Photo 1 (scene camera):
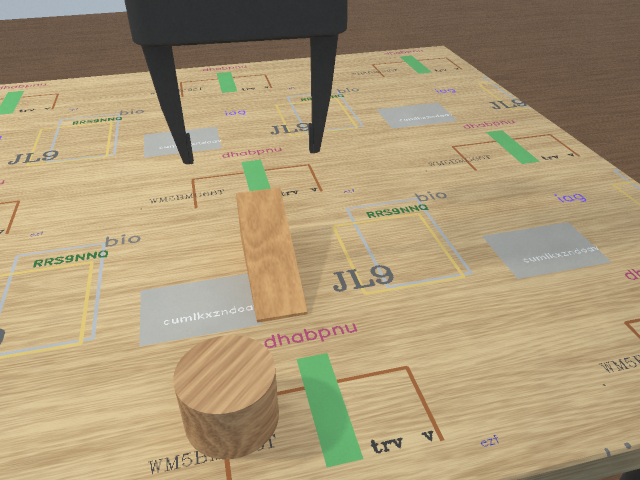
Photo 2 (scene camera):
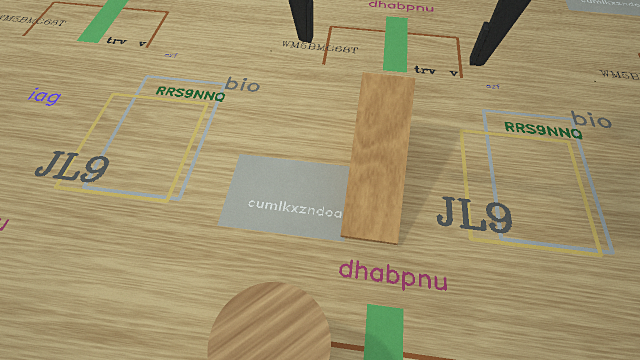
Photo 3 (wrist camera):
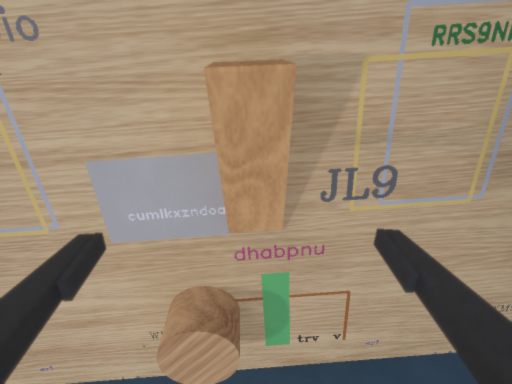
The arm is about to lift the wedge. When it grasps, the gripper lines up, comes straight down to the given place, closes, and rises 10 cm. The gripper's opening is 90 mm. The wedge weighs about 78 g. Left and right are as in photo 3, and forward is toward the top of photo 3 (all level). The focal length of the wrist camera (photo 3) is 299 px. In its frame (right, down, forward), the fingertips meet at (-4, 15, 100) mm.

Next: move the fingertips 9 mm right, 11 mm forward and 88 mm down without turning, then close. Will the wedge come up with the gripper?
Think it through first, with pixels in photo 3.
Open fingertips: (178, 134) and (332, 134)
Their height above the table: 22 mm
Way in: clear.
The fingers overlap it by 15 mm from their tips.
Width at the pads: 40 mm
Once gripped, the pads press on it head-on.
Weight: about 78 g
Center of mass: (251, 137), 3 mm horizontally from the middle of where it's gripped
The pads can hold that.
Answer: Yes

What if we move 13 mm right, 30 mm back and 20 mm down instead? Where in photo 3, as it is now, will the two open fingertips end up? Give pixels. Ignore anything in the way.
(170, 268) and (373, 264)

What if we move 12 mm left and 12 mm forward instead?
(55, 207) and (343, 204)

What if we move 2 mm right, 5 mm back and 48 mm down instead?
(152, 190) and (337, 188)
